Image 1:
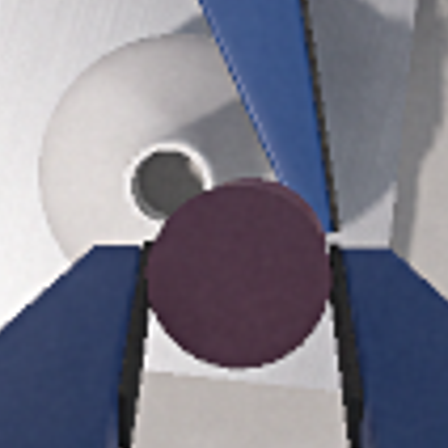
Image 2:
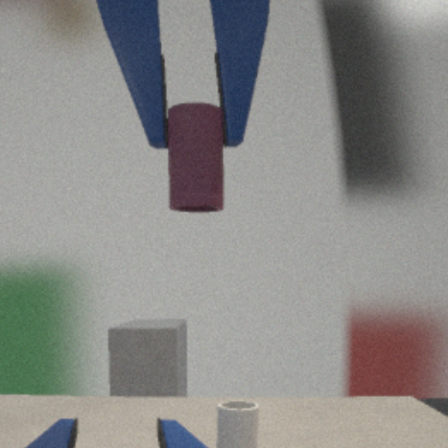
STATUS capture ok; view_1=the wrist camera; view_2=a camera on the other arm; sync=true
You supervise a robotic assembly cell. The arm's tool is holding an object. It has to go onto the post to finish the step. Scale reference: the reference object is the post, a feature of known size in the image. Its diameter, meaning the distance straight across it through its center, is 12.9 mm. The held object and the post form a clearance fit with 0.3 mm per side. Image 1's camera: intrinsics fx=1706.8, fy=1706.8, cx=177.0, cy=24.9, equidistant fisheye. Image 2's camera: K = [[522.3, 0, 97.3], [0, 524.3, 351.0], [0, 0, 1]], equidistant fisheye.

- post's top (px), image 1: [167, 186]
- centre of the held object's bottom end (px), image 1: [250, 254]
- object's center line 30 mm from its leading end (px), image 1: [239, 276]
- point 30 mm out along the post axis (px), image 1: [157, 197]
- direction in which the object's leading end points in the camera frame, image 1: [0.08, 0.07, 0.99]
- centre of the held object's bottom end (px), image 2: [196, 209]
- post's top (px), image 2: [238, 405]
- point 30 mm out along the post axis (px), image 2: [238, 303]
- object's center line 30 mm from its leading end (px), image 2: [195, 115]
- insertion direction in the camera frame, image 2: [0.03, 0.99, 0.11]
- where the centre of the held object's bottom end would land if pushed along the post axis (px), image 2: [200, 402]
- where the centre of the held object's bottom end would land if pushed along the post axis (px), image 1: [248, 218]

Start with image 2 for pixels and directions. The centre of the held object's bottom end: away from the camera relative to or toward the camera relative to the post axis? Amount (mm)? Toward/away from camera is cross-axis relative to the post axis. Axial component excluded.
away, 4 mm
